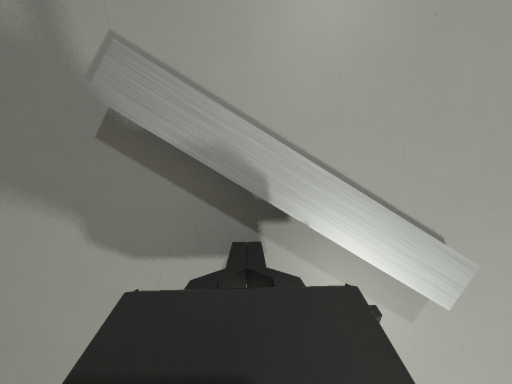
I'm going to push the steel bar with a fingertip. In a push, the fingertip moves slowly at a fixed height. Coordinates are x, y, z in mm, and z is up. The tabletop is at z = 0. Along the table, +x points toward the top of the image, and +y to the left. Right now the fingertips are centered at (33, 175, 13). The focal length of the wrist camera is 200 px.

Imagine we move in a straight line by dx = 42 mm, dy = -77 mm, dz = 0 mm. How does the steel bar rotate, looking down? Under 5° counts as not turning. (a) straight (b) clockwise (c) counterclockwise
c
